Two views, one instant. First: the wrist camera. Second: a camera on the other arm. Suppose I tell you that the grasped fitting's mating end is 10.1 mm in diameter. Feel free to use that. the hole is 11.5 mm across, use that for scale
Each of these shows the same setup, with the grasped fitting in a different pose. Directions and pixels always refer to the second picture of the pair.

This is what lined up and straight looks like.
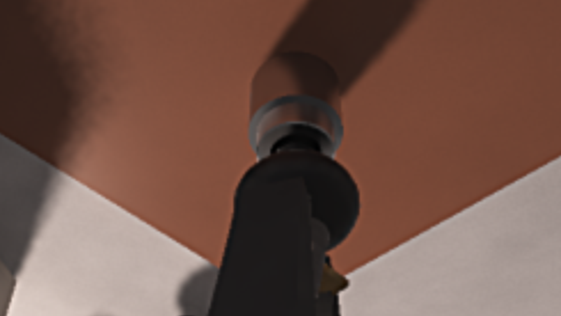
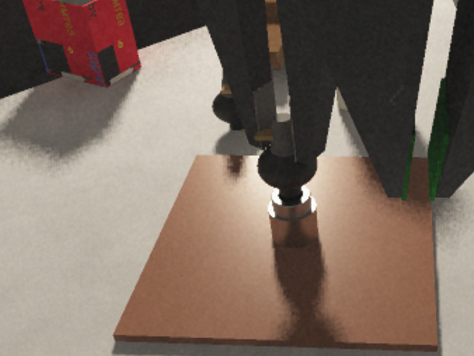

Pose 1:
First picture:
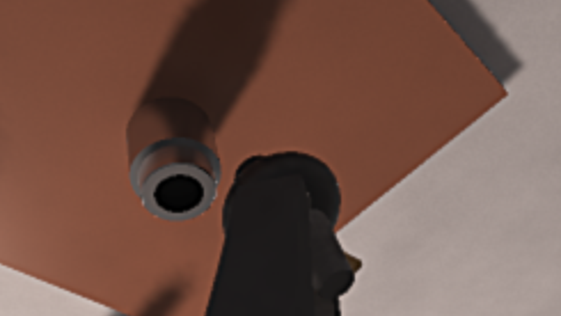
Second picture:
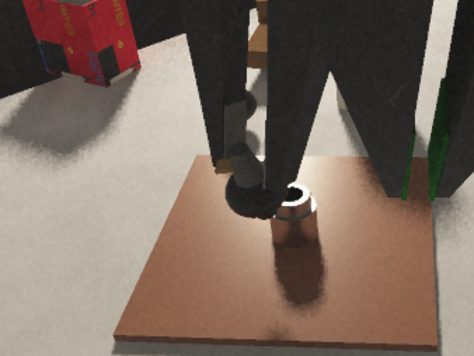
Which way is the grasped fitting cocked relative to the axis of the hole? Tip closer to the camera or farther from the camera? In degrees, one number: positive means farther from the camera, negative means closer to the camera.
11

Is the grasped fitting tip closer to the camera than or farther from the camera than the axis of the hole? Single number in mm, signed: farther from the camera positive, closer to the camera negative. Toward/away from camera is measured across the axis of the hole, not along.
-14

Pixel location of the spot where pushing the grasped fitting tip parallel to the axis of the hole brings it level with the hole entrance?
[267, 217]

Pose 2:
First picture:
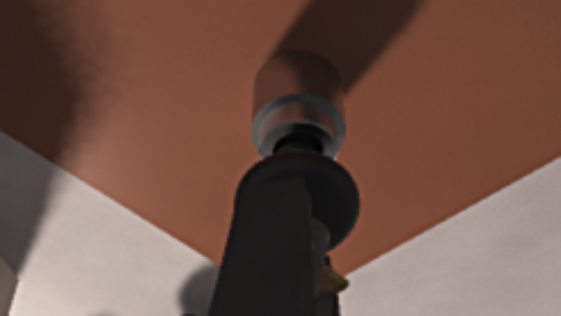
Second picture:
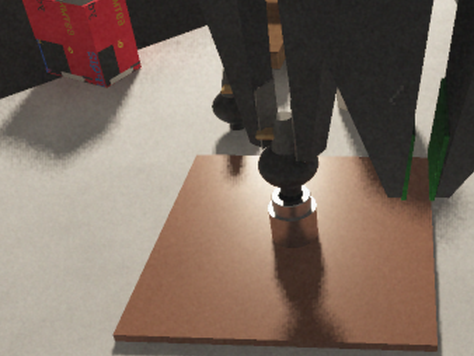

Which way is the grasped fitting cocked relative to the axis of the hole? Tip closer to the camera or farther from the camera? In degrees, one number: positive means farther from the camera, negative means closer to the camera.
0

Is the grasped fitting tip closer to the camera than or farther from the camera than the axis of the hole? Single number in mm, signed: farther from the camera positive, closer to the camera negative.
0

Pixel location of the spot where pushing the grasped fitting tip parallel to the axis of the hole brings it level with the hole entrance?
[291, 194]
